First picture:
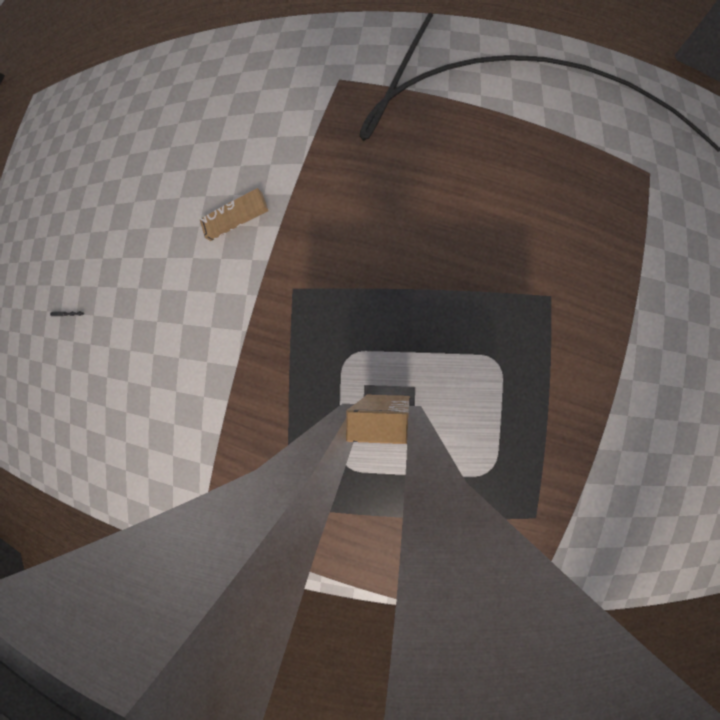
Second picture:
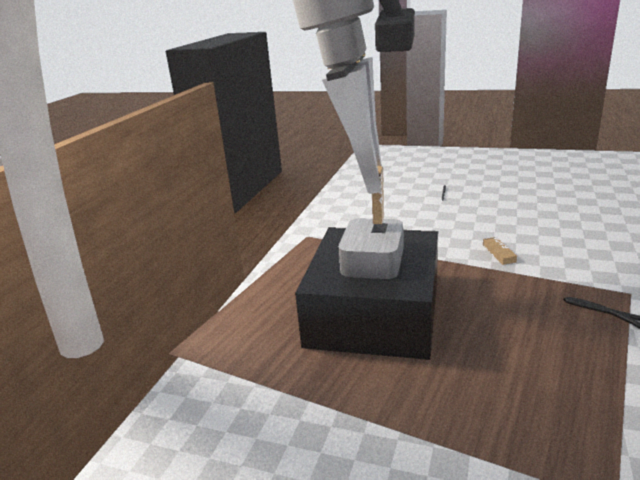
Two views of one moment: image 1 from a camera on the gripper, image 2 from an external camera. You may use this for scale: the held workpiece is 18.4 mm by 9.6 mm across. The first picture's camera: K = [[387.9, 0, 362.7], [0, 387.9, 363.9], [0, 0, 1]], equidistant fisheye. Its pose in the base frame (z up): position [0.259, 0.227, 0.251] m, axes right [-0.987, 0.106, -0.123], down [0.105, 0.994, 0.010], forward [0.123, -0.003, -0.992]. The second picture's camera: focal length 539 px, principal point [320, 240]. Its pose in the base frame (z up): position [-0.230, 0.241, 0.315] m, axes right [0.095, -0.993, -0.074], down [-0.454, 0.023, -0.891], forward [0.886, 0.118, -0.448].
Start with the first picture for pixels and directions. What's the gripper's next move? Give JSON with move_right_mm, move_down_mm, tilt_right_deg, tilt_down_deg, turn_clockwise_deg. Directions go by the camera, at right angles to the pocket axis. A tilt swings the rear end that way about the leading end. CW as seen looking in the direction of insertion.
{"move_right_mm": 0.1, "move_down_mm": -0.9, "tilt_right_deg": 0, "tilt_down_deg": 0, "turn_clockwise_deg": 1}
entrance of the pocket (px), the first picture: [389, 401]
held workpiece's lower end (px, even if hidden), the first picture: [387, 406]
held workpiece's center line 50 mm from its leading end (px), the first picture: [378, 425]
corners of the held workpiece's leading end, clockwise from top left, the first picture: [368, 395], [408, 396], [407, 416], [367, 415]
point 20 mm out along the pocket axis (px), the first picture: [386, 407]
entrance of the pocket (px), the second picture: [379, 228]
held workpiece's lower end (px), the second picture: [378, 220]
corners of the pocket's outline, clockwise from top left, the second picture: [374, 222], [388, 223], [385, 233], [370, 232]
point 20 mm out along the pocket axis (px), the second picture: [379, 210]
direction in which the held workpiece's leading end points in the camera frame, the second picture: [0.07, 0.89, 0.45]
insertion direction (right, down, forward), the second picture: [0.07, 0.89, 0.45]
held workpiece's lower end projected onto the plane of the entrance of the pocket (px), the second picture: [378, 227]
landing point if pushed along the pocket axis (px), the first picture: [388, 403]
